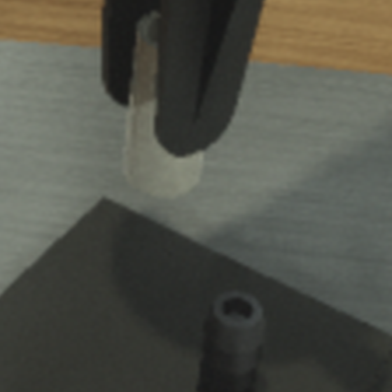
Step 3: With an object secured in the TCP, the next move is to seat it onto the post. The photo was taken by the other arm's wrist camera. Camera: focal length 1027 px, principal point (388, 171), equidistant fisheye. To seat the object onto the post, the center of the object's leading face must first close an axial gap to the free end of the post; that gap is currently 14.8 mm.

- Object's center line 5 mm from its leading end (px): (163, 154)
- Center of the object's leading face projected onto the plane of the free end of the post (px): (157, 224)
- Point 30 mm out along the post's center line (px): (254, 199)
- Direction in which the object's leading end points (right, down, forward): [-0.23, 0.77, 0.59]
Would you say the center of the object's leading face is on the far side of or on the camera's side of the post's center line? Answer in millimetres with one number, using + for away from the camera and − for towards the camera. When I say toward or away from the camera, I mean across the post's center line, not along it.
22
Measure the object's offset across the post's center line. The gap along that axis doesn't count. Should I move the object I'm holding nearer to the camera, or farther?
I should move it nearer.
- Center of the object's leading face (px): (161, 172)
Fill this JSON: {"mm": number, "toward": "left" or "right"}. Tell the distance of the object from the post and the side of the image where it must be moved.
{"mm": 19, "toward": "right"}
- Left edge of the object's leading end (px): (123, 167)
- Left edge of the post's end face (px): (212, 306)
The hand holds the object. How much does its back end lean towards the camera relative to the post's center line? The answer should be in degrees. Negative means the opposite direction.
-1.3
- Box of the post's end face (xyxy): [212, 291, 261, 328]
